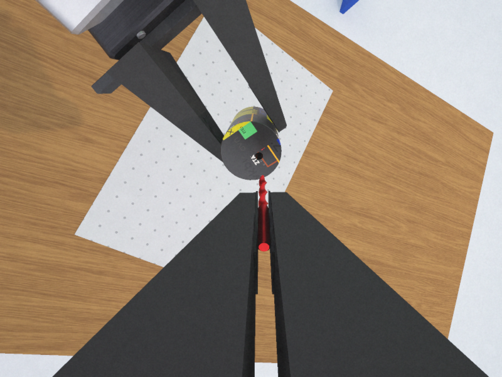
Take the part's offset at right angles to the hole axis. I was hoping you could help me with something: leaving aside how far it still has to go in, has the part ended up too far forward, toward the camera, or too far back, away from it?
back

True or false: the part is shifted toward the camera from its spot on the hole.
False

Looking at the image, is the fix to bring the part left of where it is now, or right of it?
The fix is to bring it left.

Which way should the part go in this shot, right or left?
It should go left.
